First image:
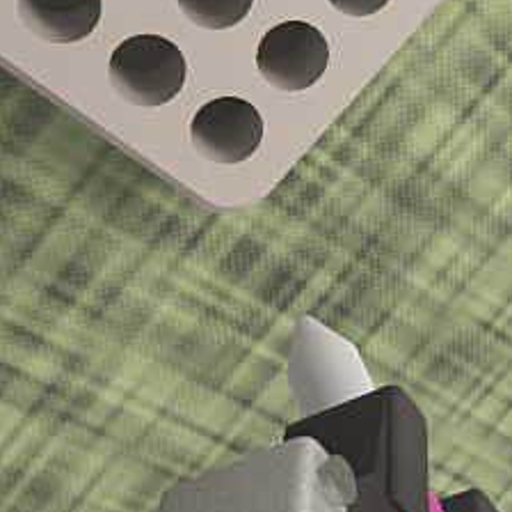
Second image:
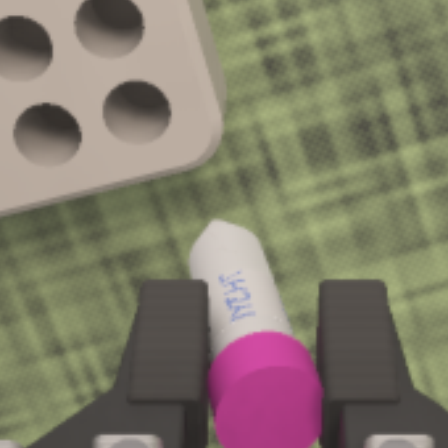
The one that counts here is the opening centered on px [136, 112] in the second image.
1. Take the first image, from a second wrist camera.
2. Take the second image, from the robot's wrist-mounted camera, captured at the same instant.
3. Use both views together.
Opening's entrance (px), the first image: [227, 130]
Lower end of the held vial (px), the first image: [304, 322]
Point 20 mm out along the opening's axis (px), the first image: [244, 177]
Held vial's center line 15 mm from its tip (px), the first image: [334, 393]
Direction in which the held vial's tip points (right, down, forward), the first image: [-0.35, -0.53, 0.77]
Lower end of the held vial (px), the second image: [216, 227]
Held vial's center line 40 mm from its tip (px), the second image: [264, 391]
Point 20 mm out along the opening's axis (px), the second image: [122, 154]
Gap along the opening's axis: 0.039 m
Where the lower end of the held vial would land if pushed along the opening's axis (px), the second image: [225, 132]
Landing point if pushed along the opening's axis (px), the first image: [260, 210]

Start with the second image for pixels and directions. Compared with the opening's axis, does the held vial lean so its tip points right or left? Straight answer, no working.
Left

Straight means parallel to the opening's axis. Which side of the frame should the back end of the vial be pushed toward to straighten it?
Left

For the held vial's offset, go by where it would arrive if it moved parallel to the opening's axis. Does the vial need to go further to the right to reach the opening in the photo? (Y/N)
N
